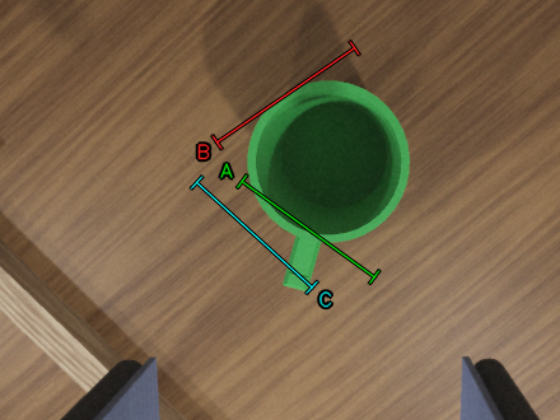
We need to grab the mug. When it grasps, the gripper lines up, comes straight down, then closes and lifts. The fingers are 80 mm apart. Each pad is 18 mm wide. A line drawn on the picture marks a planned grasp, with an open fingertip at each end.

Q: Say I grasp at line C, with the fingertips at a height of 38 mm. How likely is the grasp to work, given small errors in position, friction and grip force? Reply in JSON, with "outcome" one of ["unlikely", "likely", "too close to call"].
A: {"outcome": "likely"}
